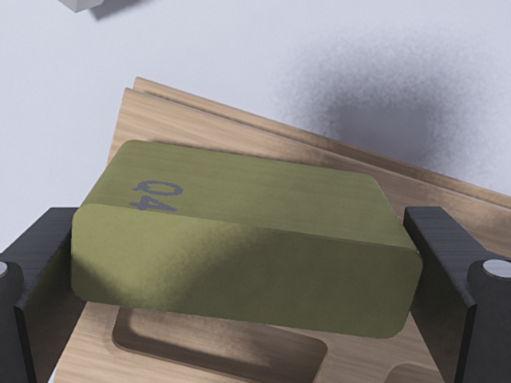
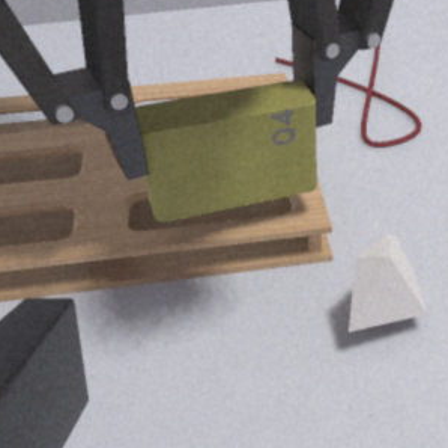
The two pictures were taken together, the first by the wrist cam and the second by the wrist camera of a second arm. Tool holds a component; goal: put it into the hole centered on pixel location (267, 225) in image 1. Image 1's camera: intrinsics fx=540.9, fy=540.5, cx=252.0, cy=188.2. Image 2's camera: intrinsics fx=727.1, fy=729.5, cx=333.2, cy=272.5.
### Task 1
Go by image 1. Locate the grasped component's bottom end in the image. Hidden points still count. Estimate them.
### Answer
(246,195)

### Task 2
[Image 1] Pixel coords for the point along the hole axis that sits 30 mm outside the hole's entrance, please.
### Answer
(273,294)

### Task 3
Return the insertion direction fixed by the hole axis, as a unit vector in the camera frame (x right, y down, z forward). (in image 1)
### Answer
[-0.01, -0.39, 0.92]

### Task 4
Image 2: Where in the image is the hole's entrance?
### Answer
(209,203)

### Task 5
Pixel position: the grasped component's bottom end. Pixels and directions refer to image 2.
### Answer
(234,192)

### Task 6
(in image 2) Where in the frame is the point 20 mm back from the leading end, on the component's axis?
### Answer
(228,141)

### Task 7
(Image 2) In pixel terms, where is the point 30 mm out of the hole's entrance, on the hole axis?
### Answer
(199,130)

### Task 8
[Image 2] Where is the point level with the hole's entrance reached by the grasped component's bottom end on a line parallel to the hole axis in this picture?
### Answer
(237,217)

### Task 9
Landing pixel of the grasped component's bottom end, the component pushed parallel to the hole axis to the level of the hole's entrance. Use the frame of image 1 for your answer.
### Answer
(246,177)

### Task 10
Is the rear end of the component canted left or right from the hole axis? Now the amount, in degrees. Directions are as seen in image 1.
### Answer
0 deg

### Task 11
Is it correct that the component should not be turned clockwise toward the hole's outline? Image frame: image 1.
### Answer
No

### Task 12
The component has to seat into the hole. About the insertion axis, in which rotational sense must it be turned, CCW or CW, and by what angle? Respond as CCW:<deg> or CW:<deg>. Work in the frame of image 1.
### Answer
CW:9

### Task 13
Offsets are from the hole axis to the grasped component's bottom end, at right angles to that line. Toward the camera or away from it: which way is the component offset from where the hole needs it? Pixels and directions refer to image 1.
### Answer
Toward

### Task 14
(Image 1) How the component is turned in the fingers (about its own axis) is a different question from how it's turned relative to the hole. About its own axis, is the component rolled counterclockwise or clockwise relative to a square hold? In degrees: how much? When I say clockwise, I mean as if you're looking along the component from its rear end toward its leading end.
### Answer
9 deg clockwise

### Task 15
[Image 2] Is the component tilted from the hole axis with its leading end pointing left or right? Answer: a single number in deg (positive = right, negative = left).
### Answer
0
